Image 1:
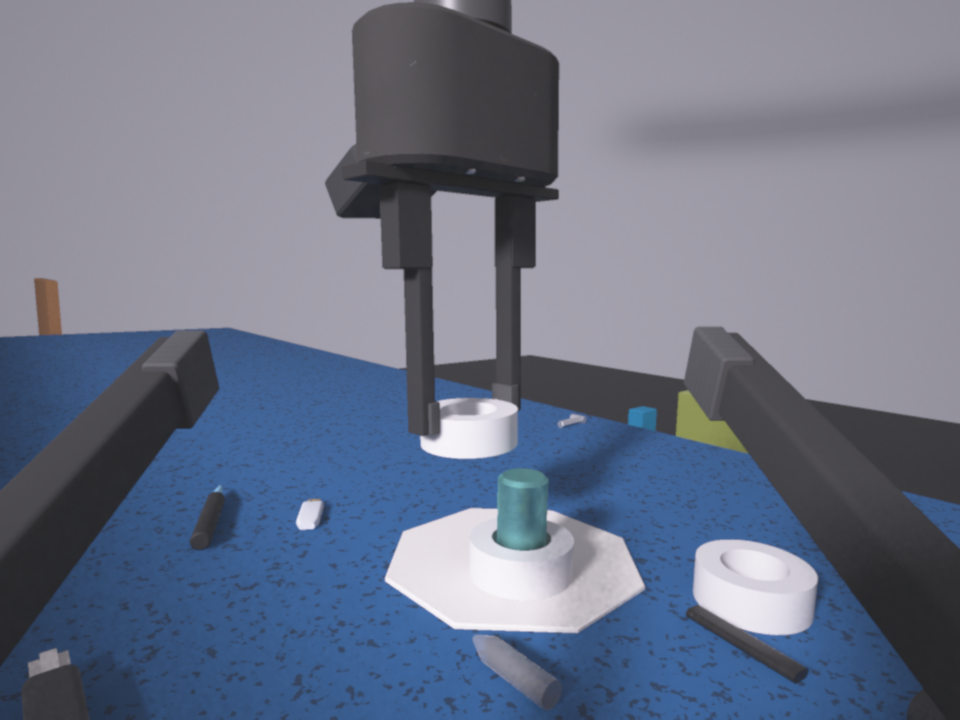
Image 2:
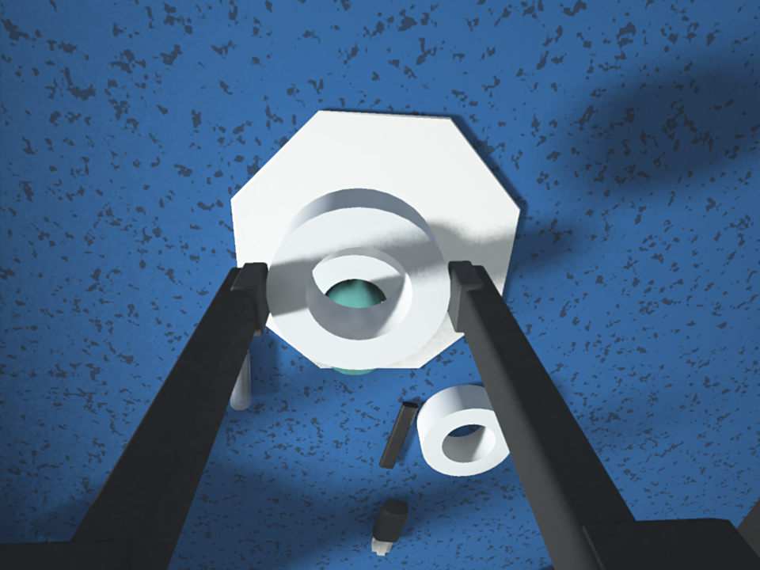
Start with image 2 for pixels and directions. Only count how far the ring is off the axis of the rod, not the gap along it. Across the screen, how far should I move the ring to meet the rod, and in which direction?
2.5 mm to the left

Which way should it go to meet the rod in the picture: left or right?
Left

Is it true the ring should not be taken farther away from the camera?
No

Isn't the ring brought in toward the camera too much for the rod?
Yes

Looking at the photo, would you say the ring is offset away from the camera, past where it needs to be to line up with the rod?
No
